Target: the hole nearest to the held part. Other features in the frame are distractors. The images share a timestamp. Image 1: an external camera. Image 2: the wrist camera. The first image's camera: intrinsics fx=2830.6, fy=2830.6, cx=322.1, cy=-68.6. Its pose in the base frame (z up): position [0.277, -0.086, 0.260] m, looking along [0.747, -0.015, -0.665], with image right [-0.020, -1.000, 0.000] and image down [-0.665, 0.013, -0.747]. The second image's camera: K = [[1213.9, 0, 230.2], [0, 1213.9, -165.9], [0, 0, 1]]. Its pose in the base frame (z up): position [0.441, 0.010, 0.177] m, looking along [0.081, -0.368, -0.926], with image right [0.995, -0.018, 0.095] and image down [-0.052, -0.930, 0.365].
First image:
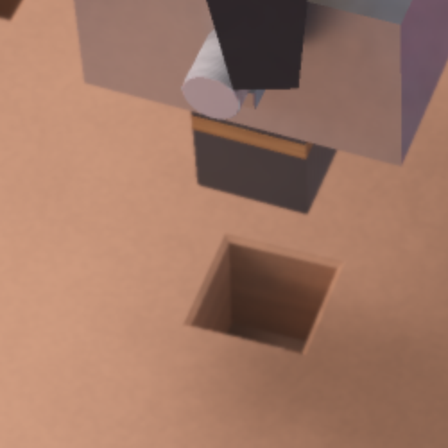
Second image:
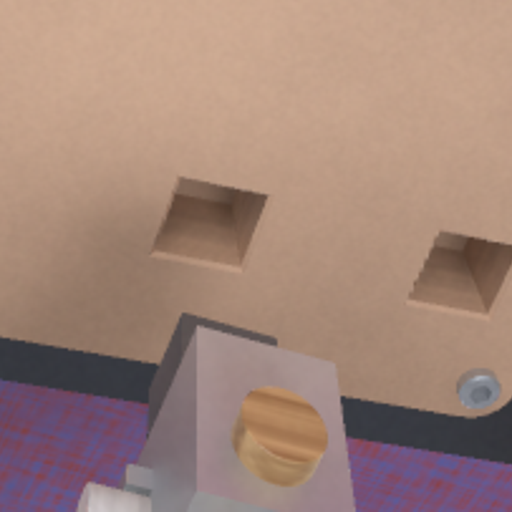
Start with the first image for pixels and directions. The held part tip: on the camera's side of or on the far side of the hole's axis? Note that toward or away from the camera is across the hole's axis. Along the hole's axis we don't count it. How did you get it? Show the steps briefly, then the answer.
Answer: The first image: tip at (273,159), hole at (264,293)
The second image: tip at (212,360), hole at (211,226)
Let g be the gap along the axis, d the offset away from the first image's camera, and s the offset to the right in the first image
s ≈ 1.0 mm
In the first image it looks 11.4 mm out along the axis: 0.66 g + 0.75 d = 11.4
In the second image it looks -1.5 mm across the axis (right is positive): 1.0 d - 0.07 s = -1.5
Solving: g = 18.9 mm, d = -1.4 mm
Answer: Camera's side
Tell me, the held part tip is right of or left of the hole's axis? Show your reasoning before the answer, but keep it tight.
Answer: Tip at (273,159), hole at (264,293)
Gap along the axis ≈ 19.1 mm
Pushed straight in, it lands at (275,304)
Its miss has a component of 10.8 px right
Scale that way ≈ 11.0 px/mm
Offset = 10.8 / 11.0 = 1.0 mm
Answer: Right
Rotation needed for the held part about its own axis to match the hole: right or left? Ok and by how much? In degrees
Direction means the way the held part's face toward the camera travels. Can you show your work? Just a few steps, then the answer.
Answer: Across its tip, its midline runs from (221,145) to (325,173)
Matched to the hole, that would run from (220,146) to (326,171)
So it's rolled about 2° left
Answer: Right, 2°
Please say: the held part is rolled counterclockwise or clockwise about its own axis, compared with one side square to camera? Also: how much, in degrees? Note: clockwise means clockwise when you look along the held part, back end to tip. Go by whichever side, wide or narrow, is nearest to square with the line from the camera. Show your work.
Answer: Across its tip, its midline runs from (221,145) to (325,173)
Square to the camera, that would run from (217,162) to (328,156)
So it's rolled about 23° clockwise
Answer: Clockwise, 23°
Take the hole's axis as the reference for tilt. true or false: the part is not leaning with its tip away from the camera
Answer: false
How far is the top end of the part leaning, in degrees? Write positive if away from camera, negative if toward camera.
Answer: -4°
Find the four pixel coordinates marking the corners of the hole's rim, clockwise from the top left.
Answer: (229,238), (337,264), (302,349), (190,321)
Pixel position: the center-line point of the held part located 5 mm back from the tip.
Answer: (271,121)
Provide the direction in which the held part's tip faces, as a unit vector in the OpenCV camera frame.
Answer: [0.02, 0.70, 0.72]
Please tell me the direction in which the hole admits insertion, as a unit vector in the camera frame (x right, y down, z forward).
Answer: [0.00, 0.75, 0.67]
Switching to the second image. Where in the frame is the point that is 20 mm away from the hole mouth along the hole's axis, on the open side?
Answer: (227,358)
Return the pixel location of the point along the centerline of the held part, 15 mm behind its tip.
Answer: (214,486)
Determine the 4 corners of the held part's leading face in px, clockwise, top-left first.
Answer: (183,312), (273,336), (240,407), (152,383)
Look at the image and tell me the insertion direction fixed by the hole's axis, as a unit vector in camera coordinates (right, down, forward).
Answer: [-0.09, -0.37, 0.93]
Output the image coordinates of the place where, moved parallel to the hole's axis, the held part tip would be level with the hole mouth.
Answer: (199,234)
